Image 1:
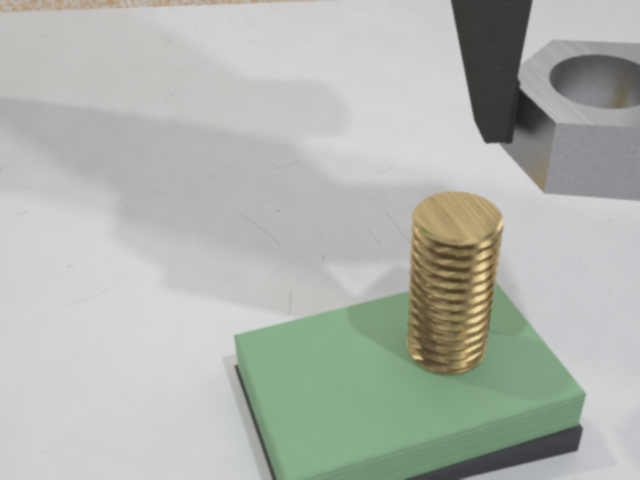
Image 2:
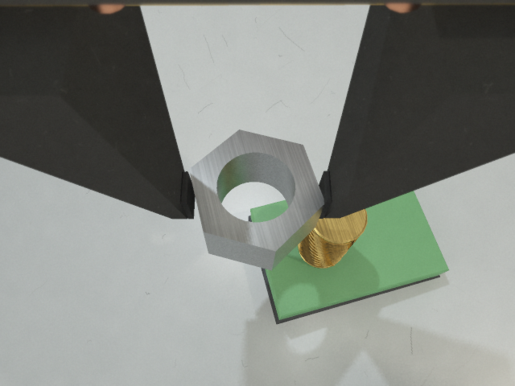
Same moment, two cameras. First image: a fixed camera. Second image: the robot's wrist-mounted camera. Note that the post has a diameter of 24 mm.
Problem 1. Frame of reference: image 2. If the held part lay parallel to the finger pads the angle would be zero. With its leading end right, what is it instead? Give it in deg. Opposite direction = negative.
-1.6
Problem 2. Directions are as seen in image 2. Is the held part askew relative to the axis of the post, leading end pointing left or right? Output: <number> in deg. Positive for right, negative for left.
-0.1
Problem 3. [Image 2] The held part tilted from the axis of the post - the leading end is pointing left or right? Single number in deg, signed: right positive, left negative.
-0.1
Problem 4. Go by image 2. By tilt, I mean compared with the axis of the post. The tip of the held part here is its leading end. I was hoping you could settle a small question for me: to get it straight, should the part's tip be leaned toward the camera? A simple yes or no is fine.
No
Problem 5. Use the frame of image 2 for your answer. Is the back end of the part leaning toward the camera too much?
No
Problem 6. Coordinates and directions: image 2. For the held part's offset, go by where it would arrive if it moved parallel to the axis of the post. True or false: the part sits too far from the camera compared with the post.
False
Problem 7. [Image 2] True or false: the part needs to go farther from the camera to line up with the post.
True
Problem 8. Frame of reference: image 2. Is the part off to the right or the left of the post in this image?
The left
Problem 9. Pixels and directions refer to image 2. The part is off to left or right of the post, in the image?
Left
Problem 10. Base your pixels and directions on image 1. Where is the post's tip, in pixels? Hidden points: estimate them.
[458, 214]
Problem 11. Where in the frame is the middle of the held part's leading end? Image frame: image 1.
[587, 150]
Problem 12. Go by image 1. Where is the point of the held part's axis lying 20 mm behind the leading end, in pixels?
[602, 81]
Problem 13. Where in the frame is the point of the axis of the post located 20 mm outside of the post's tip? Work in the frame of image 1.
[464, 147]
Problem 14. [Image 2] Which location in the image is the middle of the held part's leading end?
[254, 212]
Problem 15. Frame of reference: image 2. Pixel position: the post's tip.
[338, 214]
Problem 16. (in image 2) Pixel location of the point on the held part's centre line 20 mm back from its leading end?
[256, 186]
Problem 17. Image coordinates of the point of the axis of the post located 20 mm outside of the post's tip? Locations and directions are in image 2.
[348, 195]
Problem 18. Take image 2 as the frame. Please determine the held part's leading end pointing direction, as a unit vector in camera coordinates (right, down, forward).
[-0.03, 0.45, 0.89]
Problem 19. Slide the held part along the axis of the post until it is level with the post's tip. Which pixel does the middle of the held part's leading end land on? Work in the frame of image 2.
[254, 224]
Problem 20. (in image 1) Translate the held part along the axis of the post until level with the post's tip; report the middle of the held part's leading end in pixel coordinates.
[578, 197]
